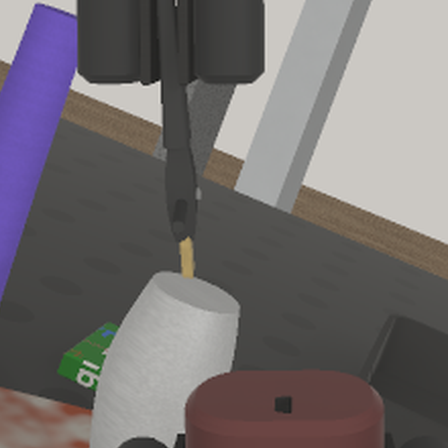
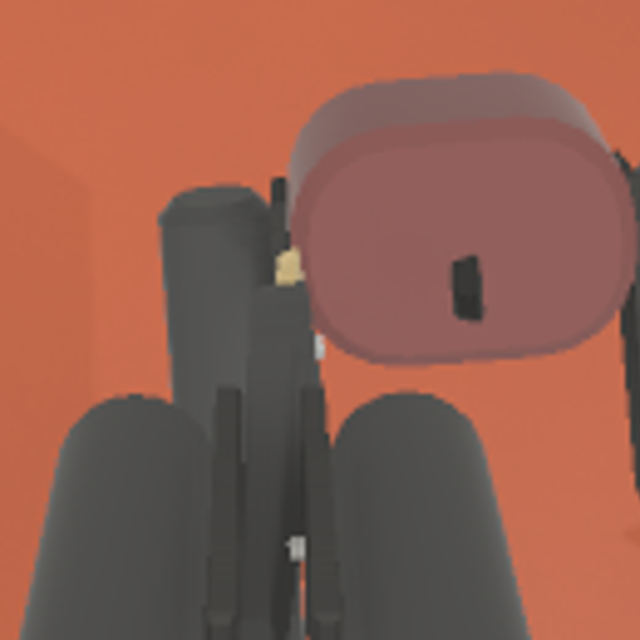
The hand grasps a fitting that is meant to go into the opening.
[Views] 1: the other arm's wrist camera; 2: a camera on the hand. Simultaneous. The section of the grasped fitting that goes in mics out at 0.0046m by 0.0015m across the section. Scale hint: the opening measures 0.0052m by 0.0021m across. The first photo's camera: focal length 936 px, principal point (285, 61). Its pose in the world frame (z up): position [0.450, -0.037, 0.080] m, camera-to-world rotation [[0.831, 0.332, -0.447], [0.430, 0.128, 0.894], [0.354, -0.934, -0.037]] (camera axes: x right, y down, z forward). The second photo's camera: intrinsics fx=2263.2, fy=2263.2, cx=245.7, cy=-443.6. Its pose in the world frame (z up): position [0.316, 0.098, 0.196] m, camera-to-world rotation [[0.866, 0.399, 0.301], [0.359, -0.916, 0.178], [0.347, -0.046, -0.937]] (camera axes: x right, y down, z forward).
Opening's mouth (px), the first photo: (283, 404)
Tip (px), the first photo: (188, 272)
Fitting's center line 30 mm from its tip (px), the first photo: (171, 66)
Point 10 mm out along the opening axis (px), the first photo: (283, 332)
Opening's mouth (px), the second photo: (467, 289)
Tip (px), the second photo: (292, 277)
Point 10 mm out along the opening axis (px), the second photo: (479, 334)
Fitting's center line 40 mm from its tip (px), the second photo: (264, 587)
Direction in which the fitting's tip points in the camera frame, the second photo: [0.06, -0.11, 0.99]
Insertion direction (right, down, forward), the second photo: [0.01, -0.02, 1.00]
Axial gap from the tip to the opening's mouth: 16 mm
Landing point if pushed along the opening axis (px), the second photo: (289, 209)
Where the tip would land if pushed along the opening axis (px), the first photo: (189, 381)

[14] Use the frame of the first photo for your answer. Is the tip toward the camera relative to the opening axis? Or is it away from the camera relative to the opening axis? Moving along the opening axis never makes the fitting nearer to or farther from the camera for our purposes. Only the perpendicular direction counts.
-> Away

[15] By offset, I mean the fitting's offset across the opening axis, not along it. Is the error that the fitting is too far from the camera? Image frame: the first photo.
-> Yes

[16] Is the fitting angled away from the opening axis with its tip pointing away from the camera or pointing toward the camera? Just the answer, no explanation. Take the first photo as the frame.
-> Away

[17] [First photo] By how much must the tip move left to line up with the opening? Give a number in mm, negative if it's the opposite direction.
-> -13

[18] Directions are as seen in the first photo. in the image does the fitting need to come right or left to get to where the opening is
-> right

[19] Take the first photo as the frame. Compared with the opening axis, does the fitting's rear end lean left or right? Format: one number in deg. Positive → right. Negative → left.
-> -3.6
